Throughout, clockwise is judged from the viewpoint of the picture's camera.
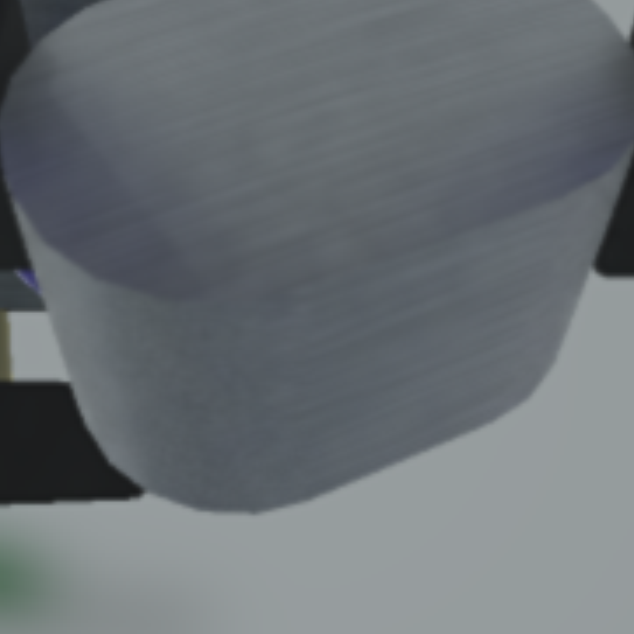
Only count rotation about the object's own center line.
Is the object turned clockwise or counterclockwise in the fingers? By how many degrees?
Counterclockwise, 25.1°
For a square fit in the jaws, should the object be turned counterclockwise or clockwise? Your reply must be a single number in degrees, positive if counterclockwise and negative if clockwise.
-25.1
